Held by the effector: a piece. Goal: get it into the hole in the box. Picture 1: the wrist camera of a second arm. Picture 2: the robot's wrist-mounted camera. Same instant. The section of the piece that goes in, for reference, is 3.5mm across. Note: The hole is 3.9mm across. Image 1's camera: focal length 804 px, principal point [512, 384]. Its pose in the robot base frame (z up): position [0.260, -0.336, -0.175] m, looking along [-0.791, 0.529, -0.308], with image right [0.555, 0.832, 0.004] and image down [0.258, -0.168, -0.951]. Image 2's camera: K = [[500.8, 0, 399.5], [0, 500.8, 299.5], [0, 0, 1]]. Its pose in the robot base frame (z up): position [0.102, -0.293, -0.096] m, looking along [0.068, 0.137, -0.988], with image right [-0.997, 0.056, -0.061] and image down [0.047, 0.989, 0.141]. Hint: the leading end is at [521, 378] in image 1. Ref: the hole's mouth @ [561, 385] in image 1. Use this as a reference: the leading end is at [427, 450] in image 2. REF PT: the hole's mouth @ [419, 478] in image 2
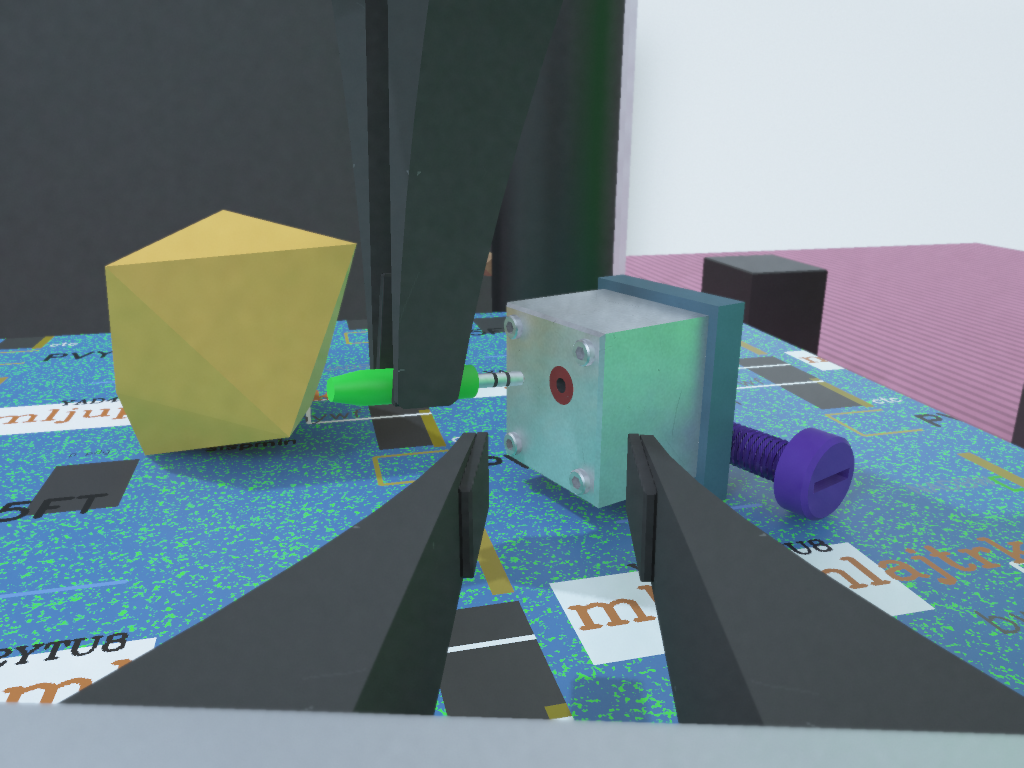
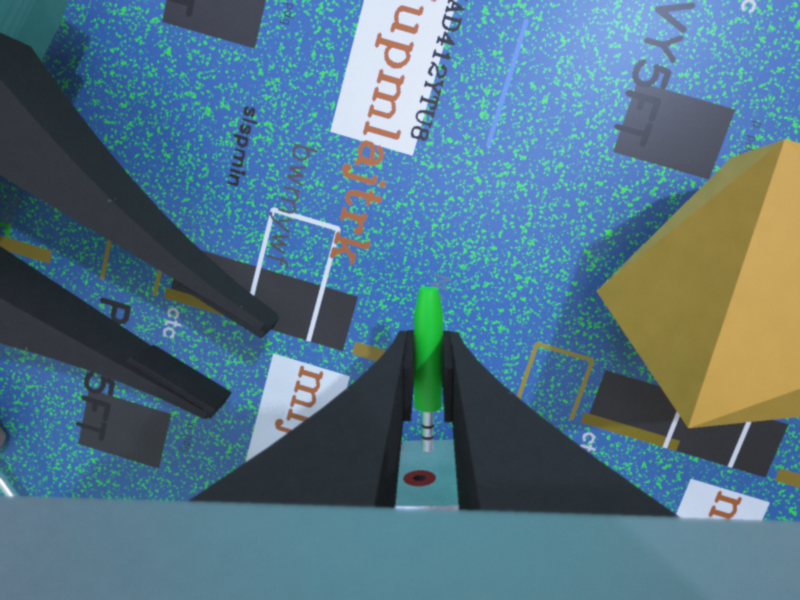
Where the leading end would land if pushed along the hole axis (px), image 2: [429, 482]
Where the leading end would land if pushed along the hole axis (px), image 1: [554, 371]
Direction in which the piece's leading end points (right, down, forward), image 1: [0.86, -0.06, 0.51]
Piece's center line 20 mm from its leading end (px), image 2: [428, 386]
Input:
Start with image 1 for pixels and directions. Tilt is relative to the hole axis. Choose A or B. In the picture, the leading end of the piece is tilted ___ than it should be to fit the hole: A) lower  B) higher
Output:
A
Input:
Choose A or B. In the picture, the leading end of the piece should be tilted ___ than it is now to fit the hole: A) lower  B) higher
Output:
B
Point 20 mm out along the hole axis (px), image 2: [416, 414]
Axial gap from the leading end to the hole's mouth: 0.010 m
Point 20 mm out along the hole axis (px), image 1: [493, 399]
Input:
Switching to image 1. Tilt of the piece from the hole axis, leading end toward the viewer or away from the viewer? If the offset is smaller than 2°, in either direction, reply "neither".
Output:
neither
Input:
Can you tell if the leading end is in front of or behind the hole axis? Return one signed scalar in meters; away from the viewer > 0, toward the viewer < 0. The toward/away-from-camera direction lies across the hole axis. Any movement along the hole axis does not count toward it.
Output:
0.002
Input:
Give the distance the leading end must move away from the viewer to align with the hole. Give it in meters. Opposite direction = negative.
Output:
-0.002
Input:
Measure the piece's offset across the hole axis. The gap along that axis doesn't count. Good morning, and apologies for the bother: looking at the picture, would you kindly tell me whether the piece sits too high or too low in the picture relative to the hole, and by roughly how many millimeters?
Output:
Too high, by 4 mm
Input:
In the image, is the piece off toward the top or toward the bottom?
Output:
Top
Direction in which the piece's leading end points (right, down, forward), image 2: [0.01, 0.97, 0.24]
